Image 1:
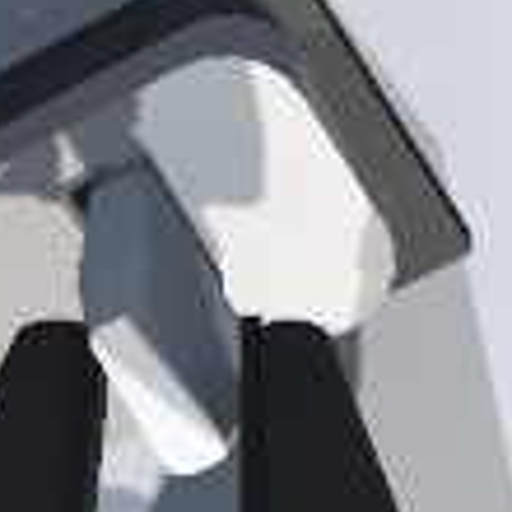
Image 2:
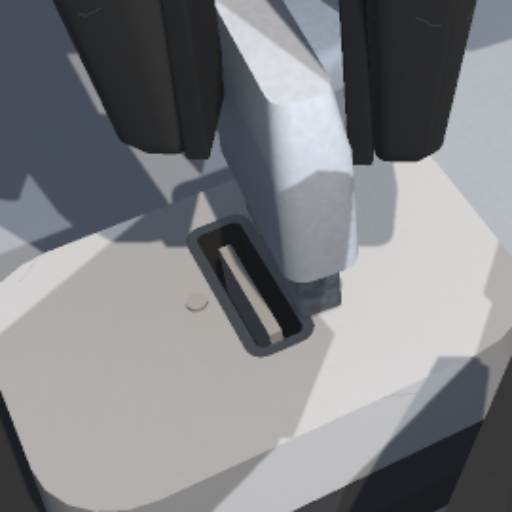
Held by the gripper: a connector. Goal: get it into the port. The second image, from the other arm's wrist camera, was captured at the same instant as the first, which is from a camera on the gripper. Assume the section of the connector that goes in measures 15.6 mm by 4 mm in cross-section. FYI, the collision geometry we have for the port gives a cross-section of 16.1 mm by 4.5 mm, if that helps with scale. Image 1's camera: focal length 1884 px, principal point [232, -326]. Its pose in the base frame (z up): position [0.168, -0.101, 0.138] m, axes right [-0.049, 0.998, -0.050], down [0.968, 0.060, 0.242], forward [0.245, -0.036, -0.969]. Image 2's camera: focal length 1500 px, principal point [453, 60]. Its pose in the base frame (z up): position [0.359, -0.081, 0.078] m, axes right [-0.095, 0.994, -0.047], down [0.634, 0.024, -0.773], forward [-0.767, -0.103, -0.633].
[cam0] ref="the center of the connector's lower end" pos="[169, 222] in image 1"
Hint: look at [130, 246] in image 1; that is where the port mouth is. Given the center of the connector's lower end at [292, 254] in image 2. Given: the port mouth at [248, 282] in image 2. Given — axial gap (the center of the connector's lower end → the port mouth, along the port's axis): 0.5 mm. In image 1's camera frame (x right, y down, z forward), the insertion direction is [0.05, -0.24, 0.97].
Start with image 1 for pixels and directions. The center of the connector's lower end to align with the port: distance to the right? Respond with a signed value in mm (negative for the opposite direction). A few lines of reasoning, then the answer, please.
Leading end at [169, 222], port at [130, 246]
Gap along the axis ≈ 0.5 mm
Pushed straight in, it lands at [169, 219]
Its miss has a component of 34.0 px to the right
Scale that way ≈ 10.3 px/mm
Offset = 34.0 / 10.3 = 3.3 mm
Answer: -3.3
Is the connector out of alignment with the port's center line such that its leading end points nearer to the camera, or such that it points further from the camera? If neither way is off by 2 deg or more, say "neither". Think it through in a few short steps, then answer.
If it were straight, the connector would be seen about 31° from end-on
It's seen about 32° from end-on
Its tail end leans 32 - 31 = 1° further from the camera, so its leading end points nearer to the camera
Answer: neither
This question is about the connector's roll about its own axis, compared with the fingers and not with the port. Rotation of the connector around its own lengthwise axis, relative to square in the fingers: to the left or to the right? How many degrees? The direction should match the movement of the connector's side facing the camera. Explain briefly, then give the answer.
Across its leading end, its midline runs from [150, 230] to [187, 213]
Square in the fingers, that would run from [148, 222] to [189, 222]
So it's rolled about 28° to the left
Answer: 28 deg left
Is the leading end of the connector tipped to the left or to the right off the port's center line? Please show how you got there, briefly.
Leading end at [169, 222]
20 mm back along its center line: [161, 349]
If it were straight, that would be at [149, 343]
The difference has a component of 12.3 px to the right
At about 11.59 px/mm, that's 12.3 / 11.59 = 1.1 mm
Its tail end leans asin(1.1 / 20) = 3° that way, so its leading end points to the left
Answer: left
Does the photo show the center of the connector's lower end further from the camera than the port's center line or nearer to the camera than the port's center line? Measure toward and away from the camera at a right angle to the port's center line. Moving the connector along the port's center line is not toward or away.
nearer
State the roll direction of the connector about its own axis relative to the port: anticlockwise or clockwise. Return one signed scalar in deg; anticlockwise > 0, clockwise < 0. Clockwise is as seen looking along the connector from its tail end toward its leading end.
-4
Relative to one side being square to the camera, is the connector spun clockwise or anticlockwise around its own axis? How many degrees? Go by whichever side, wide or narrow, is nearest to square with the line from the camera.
31 deg anticlockwise
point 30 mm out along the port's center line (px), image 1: [92, 442]
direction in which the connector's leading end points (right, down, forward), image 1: [0.00, -0.27, 0.96]
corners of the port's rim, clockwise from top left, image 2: [194, 237], [237, 220], [305, 330], [259, 350]
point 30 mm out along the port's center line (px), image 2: [198, 29]
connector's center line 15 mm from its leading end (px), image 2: [280, 139]
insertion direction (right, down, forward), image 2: [0.05, 0.77, 0.63]
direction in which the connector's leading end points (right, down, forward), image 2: [0.00, 0.76, 0.66]
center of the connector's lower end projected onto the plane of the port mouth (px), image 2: [293, 258]
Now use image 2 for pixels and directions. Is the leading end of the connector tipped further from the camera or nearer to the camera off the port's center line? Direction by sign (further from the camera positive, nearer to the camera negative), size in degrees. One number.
2
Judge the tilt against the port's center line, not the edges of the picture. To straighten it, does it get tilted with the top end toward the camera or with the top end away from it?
Top away
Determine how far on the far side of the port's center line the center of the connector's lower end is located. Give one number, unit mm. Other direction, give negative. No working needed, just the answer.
1.9
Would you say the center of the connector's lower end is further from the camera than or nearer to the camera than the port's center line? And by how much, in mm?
1.9 mm further
